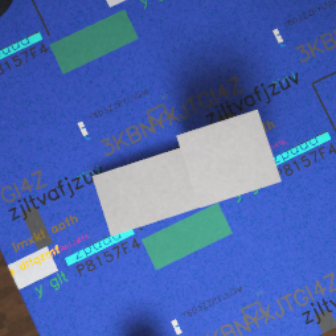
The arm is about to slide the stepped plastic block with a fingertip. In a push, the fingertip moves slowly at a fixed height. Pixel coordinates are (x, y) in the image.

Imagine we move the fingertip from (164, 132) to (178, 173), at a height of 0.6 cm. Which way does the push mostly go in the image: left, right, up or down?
down

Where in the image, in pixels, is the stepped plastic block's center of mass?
(212, 168)

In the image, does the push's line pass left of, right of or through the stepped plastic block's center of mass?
Left of it

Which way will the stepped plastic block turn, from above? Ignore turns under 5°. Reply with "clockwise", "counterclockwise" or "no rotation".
counterclockwise
